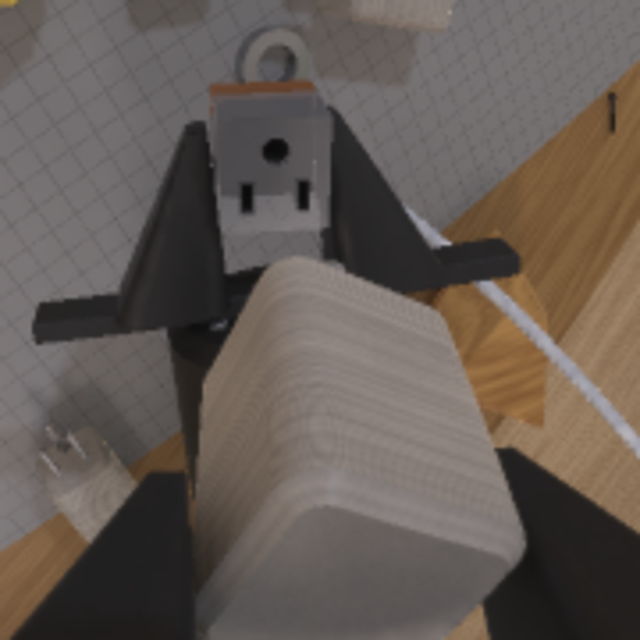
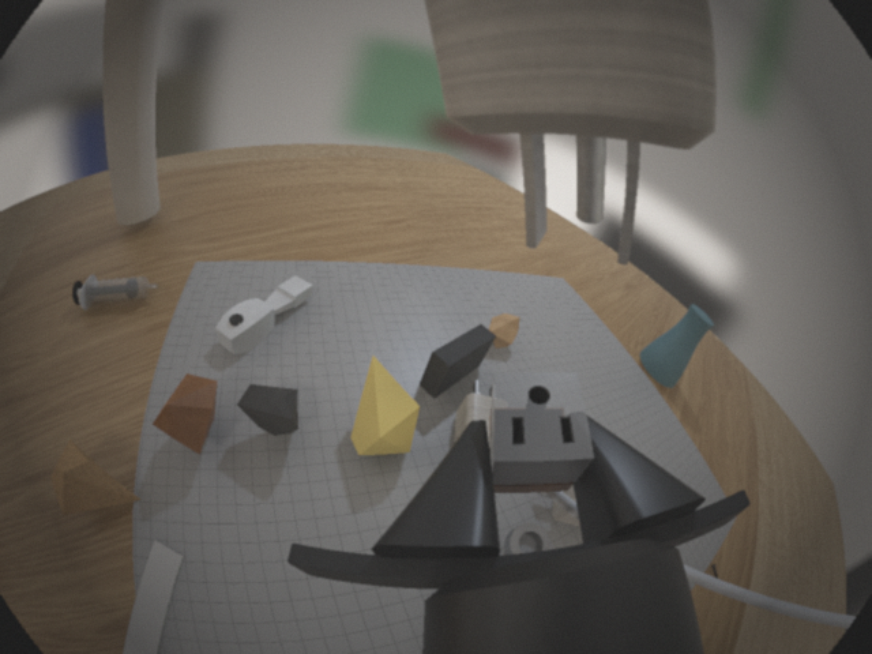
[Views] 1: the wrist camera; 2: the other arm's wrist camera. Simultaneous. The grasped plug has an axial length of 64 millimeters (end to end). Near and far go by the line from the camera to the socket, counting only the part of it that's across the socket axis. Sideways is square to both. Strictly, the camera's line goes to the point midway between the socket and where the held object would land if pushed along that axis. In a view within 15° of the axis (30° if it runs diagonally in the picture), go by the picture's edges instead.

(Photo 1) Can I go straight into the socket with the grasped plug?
No. Swing the grasped plug's rear end 4 degrees to the right and 3 degrees away from the viewer, pivoting on its tip. Twist it 25 degrees anticlockwise, as seen from its rear end. Then guide it straight in.
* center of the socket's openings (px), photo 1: x=275, y=176
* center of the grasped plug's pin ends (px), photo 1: x=314, y=300
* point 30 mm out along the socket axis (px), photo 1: x=296, y=240
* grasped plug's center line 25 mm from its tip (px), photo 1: x=328, y=389
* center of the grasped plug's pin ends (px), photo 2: x=584, y=233
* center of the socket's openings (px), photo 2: x=541, y=413
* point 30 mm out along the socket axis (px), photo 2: x=565, y=328
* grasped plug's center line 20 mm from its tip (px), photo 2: x=584, y=100
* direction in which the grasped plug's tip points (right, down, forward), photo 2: [0.17, 0.76, 0.63]
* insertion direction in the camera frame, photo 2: [0.09, 0.73, 0.67]
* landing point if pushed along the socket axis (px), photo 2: x=540, y=414
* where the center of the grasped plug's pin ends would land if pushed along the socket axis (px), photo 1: x=274, y=177
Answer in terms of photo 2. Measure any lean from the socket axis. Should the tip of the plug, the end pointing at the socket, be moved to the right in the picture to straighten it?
No
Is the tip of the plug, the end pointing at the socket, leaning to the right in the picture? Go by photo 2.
Yes
